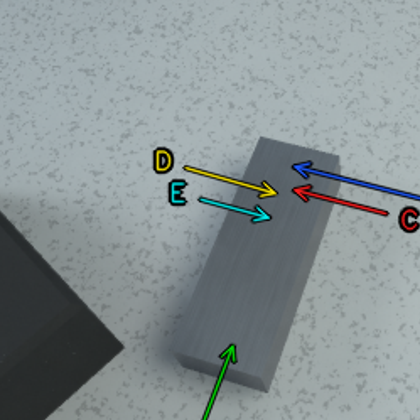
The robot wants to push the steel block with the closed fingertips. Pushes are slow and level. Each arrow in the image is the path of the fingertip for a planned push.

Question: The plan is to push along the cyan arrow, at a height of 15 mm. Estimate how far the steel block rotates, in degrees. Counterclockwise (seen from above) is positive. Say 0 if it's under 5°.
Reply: -25
